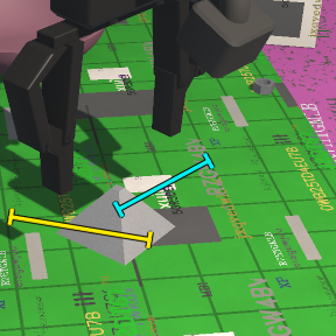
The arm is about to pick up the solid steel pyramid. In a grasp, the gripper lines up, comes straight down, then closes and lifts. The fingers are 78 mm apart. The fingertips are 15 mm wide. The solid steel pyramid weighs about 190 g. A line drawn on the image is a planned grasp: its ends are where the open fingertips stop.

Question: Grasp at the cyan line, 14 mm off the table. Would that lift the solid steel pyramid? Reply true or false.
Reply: false
